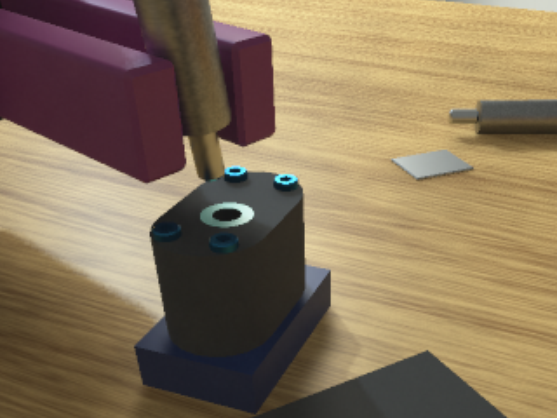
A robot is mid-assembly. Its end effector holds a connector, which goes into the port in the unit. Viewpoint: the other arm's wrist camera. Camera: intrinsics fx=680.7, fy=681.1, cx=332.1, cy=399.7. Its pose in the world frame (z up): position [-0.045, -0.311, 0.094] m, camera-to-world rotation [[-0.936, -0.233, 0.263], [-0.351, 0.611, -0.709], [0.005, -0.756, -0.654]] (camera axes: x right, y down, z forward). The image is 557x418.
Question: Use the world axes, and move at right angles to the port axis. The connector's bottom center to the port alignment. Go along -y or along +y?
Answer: +y
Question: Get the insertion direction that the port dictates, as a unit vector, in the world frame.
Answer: [0.00, 0.00, -1.00]
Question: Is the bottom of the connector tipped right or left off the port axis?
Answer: Right
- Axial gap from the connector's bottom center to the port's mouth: 6.9 mm
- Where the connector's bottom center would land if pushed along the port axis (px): [216, 209]
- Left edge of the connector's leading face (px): [202, 178]
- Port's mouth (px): [226, 214]
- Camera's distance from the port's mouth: 14.2 cm
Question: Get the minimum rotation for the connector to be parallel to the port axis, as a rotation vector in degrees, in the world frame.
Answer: [7, -3, 0]
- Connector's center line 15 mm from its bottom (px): [194, 99]
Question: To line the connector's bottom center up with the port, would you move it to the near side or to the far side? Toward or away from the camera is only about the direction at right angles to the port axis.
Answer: Near side
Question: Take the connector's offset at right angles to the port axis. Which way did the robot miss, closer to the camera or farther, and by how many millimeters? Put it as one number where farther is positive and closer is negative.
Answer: +2.7 mm
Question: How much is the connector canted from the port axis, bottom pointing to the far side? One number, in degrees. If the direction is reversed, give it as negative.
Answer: 4.8
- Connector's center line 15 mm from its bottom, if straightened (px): [203, 96]
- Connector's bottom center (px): [212, 176]
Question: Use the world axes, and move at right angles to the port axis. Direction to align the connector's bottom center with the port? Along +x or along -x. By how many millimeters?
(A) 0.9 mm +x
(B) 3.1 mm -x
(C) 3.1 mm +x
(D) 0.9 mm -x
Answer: B
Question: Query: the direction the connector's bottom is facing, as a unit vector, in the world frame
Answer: [-0.05, -0.13, -0.99]
